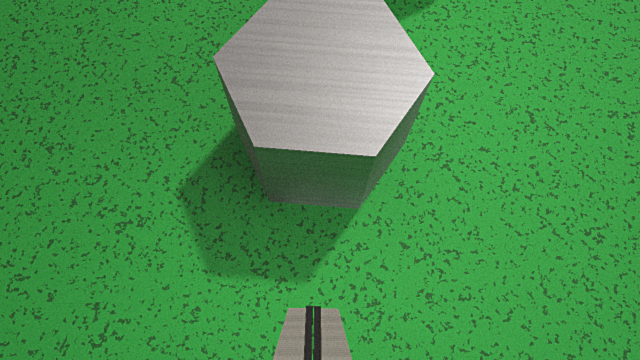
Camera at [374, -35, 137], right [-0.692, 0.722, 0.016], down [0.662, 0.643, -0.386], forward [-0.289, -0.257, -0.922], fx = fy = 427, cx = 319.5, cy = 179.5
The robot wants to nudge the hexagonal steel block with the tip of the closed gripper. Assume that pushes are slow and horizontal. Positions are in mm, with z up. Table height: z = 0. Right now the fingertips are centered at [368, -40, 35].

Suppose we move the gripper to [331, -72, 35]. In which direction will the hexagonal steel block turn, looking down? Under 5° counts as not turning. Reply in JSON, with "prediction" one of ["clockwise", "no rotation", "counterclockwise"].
{"prediction": "no rotation"}
